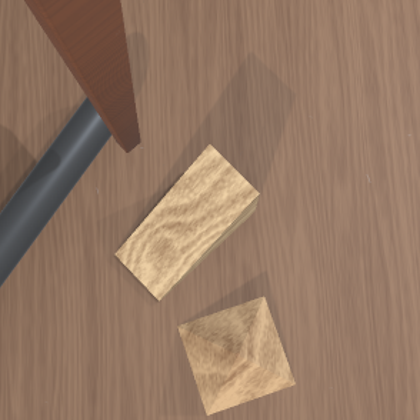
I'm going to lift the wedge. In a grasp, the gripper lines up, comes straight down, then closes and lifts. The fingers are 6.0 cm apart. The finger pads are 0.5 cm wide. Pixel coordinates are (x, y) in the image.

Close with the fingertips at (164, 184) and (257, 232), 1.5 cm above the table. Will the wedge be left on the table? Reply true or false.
false
